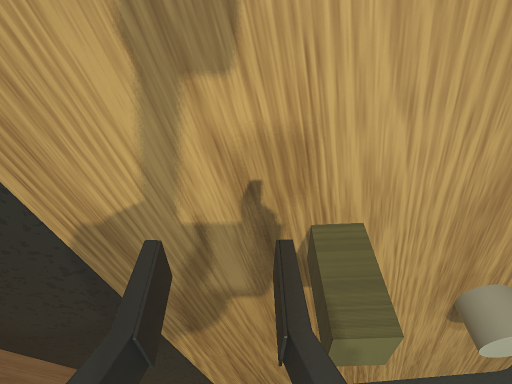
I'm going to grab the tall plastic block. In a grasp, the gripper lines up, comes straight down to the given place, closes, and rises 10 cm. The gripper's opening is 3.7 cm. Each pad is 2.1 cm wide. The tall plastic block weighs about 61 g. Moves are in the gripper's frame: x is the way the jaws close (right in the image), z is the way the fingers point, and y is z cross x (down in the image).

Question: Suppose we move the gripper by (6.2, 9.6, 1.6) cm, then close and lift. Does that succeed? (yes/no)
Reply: no

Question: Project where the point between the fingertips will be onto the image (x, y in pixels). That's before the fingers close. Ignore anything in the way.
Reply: (336, 328)

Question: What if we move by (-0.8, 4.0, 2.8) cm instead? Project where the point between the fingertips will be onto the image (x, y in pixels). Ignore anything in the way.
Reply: (213, 258)

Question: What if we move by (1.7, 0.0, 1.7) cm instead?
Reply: (268, 222)

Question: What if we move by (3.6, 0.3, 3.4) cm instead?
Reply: (308, 197)

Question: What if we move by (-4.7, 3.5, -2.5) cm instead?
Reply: (93, 374)
